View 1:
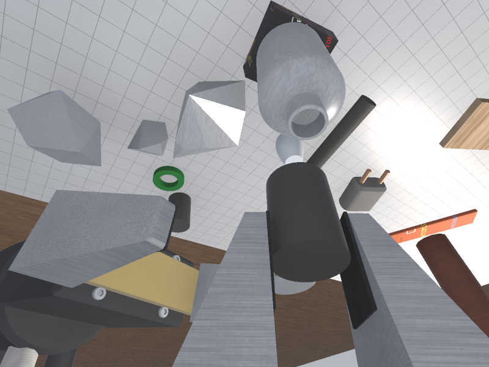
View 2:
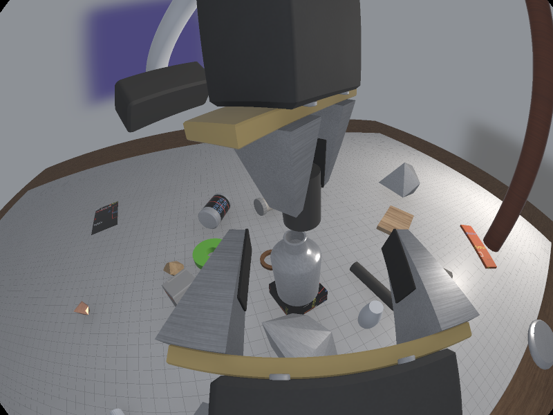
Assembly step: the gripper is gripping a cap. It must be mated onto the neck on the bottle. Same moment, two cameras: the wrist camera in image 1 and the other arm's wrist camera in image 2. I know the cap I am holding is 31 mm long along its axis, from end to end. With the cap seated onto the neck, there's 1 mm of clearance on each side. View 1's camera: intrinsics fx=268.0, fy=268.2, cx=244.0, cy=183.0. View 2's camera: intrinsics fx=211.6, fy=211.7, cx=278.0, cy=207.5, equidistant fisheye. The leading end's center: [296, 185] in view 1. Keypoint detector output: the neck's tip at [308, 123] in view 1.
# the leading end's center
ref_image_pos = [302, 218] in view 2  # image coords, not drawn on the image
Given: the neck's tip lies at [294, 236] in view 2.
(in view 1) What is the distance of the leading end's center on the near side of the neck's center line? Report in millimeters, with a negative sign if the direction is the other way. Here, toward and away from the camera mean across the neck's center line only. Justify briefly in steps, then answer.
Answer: View 1: leading end at [296, 185], neck at [308, 123]
View 2: leading end at [302, 218], neck at [294, 236]
Let g be the gap along the axis, d the offset away from view 1's camera, and s the offset to the right in view 1
s ≈ -9.1 mm
In view 1 it looks 19.2 mm out along the axis: 0.55 g + 0.83 d + 0.06 s = 19.2
In view 2 it looks 9.5 mm out along the axis: 0.7 g - 0.19 d + 0.69 s = 9.5
Solving: g = 24.6 mm, d = 7.5 mm
=> -7.5

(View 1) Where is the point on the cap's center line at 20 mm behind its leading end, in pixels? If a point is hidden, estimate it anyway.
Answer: [304, 231]

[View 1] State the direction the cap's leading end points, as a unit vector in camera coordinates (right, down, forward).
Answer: [0.02, -0.68, 0.73]

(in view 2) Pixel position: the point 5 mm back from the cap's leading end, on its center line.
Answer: [301, 212]

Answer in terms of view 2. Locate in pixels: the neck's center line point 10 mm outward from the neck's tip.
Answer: [294, 225]

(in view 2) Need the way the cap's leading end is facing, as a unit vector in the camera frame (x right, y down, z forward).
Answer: [0.12, 0.79, 0.60]

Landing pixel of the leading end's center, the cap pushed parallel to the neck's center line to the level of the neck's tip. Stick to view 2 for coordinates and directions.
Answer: [302, 247]

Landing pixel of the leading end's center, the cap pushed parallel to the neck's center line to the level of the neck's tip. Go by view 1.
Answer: [289, 144]

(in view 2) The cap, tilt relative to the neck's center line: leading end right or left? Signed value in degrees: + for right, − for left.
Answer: 1

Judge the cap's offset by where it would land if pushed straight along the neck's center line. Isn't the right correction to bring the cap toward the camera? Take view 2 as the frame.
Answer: No

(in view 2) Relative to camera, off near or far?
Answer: Near
